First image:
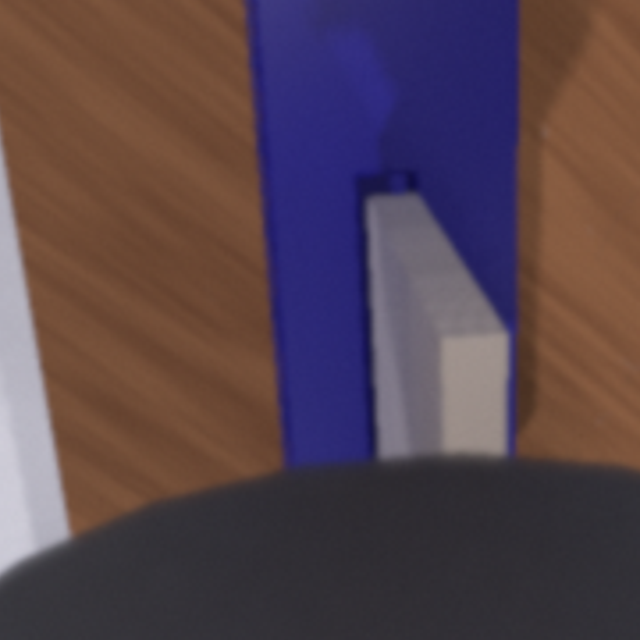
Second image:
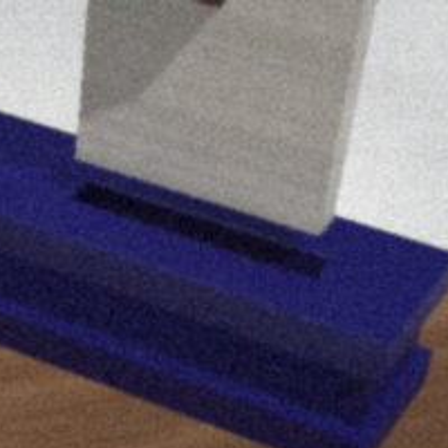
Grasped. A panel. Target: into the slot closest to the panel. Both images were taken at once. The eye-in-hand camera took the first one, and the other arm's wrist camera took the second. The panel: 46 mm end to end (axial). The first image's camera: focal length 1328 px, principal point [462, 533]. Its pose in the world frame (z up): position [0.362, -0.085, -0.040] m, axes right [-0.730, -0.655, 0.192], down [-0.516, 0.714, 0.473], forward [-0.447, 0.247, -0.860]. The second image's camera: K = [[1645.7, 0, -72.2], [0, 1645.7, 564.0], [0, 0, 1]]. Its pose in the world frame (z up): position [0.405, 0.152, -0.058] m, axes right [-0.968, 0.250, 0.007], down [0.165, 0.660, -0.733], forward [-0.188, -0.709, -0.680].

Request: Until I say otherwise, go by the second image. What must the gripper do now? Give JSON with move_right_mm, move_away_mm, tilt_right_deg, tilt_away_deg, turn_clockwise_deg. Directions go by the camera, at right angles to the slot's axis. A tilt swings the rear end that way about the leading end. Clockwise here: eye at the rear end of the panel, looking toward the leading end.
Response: {"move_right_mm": 0.1, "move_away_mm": 0.3, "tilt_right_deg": 0, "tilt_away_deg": 0, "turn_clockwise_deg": 0}
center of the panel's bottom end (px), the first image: [398, 366]
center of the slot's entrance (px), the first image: [392, 346]
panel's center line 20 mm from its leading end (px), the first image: [426, 434]
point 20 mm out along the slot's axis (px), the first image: [419, 409]
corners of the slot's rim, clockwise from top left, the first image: [357, 176], [414, 173], [423, 494], [373, 499]
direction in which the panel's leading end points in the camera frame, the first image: [-0.19, -0.47, 0.86]
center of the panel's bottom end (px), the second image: [201, 188]
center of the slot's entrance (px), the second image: [196, 226]
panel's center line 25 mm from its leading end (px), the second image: [222, 34]
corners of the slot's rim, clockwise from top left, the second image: [69, 197], [89, 179], [331, 257], [313, 277]
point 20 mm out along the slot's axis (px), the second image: [212, 109]
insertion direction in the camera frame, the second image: [-0.01, 0.73, 0.68]
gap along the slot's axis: 0.0069 m
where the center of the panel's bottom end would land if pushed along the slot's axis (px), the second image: [195, 227]
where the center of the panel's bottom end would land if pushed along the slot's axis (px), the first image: [390, 346]

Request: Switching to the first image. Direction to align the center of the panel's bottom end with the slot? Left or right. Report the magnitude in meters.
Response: right, 0.0003 m

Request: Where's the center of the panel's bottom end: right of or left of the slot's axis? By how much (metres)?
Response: left, 0.0003 m
